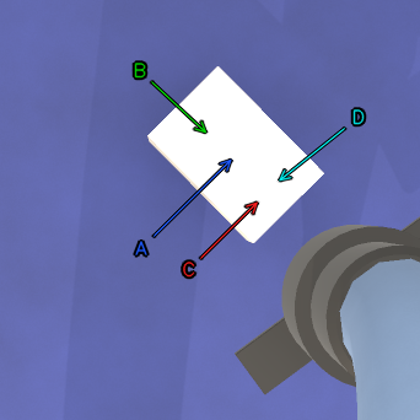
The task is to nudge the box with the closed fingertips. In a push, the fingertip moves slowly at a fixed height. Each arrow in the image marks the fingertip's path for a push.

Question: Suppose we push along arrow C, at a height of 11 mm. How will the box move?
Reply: It slides, and turns counterclockwise by about 35° (seen from above).
